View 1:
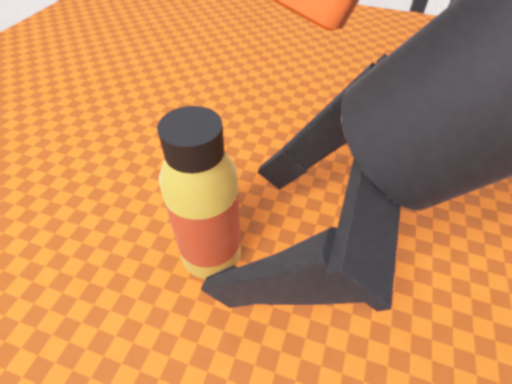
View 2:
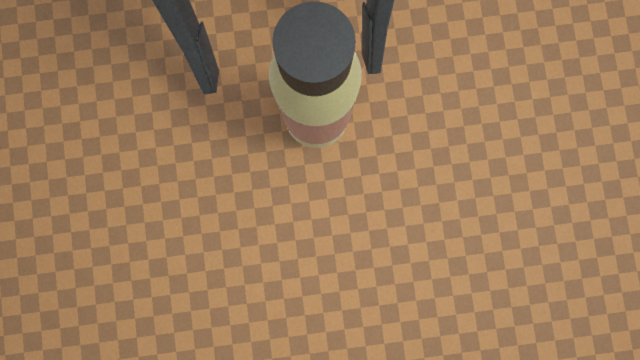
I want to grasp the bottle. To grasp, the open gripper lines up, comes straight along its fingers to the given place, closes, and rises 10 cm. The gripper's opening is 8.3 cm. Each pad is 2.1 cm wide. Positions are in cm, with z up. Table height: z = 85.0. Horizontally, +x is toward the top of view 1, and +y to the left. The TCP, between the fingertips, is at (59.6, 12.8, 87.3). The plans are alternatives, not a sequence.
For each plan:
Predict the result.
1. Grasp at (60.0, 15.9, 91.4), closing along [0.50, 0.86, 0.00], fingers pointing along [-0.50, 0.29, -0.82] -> It's held firmly, and lifts cleanly.
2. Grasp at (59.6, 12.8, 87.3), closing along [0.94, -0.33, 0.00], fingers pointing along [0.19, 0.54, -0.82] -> A finger catches its edge, and pushes it aside.
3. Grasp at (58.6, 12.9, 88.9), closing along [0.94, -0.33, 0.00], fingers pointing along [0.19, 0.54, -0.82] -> It slips out as the fingers close.
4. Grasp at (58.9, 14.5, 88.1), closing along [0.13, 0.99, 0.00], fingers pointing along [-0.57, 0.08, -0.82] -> It's held firmly, and lifts cleanly.
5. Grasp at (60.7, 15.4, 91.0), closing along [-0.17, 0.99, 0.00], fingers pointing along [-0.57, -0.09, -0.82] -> It's held firmly, and lifts cleanly.
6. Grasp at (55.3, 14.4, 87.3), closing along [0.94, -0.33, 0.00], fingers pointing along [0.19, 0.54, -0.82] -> A finger hits the bottle on the way in.
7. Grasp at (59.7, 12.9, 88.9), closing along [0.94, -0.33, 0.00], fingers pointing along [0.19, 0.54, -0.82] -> A finger catches its edge, and pushes it aside.
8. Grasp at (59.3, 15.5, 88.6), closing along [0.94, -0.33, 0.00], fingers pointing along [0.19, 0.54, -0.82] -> It's held firmly, and lifts cleanly.
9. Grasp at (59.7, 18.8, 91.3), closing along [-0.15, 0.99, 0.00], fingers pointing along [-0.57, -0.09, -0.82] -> A finger hits the bottle on the way in.
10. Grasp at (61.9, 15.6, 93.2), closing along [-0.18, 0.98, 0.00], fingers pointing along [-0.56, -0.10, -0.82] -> The fingers miss it, and close on air.
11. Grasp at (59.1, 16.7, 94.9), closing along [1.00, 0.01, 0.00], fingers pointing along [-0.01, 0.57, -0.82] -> It's held firmly, and lifts cleanly.
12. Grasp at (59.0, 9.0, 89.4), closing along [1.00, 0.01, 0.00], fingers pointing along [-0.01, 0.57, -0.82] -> The fingers miss it, and close on air.
